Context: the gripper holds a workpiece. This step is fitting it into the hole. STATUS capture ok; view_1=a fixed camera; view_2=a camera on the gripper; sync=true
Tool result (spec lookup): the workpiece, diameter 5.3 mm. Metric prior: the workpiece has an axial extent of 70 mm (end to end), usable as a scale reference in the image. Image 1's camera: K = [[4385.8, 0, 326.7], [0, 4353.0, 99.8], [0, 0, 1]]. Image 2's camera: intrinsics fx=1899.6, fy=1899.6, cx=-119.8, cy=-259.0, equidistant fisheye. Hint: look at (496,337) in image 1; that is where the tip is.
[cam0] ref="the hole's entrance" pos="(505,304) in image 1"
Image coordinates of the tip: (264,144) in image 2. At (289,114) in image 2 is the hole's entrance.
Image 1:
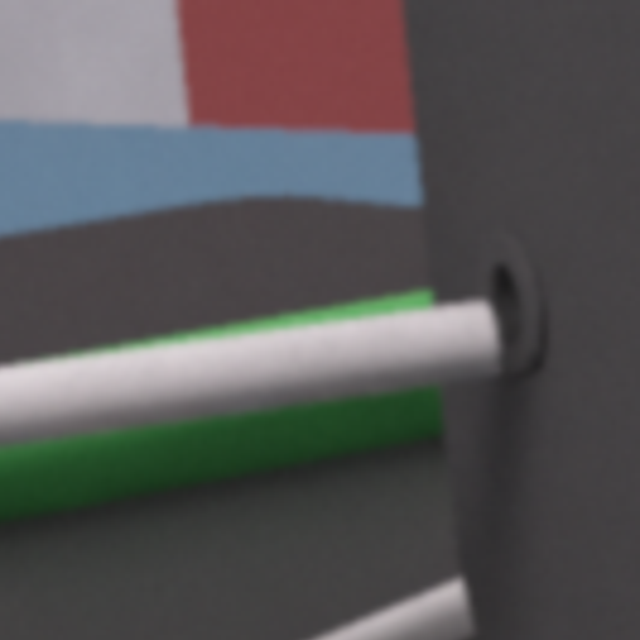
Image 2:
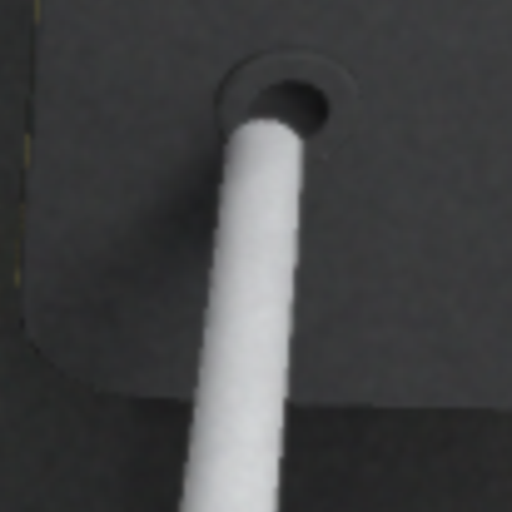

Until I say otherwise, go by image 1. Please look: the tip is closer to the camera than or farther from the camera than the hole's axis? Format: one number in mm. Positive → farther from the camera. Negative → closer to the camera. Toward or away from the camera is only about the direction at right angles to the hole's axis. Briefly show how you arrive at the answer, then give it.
Image 1: tip at (496,337), hole at (505,304)
Image 2: tip at (264,144), hole at (289,114)
Let g be the gap along the axis, d the offset away from image 1's camera, and s the offset downward in image 1
s ≈ 2.2 mm
In image 1 it looks 1.0 mm out along the axis: 0.93 g + 0.36 d = 1.0
In image 2 it looks -1.9 mm across the axis (right is positive): -1.0 d - 0.06 s = -1.9
Solving: g = 0.4 mm, d = 1.8 mm
=> 1.8
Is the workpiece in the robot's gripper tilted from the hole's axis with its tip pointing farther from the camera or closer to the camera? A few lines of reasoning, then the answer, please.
Tip at (496,337)
30 mm back along its center line: (75,397)
If it were straight, that would be at (86,401)
The difference has a component of 12.6 px farther from the camera
At about 3.87 px/mm, that's 12.6 / 3.87 = 3.3 mm
Its back end leans asin(3.3 / 30) = 6° that way, so its tip points closer to the camera
=> closer
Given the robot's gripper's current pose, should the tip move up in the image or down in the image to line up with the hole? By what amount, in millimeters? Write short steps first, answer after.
Tip at (496,337), hole at (505,304)
Gap along the axis ≈ 0.4 mm
Pushed straight in, it lands at (501,337)
Its miss has a component of 31.5 px down in the image
Scale that way ≈ 14.26 px/mm
Offset = 31.5 / 14.26 = 2.2 mm
=> 2.2 mm up
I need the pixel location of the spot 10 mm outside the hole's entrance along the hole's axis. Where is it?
(371,325)
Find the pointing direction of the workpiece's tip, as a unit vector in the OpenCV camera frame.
[0.97, -0.12, 0.22]
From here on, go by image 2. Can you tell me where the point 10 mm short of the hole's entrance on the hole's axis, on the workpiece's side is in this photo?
(299,207)
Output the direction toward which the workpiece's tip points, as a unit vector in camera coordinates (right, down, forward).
[0.22, -0.44, 0.87]
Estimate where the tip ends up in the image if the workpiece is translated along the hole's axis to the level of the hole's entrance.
(264,141)
